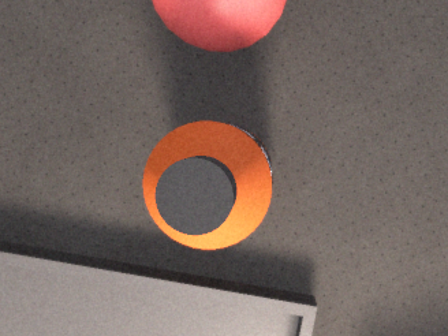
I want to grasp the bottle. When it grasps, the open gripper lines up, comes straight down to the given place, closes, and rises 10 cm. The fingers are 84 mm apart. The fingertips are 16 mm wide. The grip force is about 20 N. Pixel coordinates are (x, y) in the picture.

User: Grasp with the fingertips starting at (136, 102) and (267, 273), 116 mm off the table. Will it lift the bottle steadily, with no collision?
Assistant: Yes
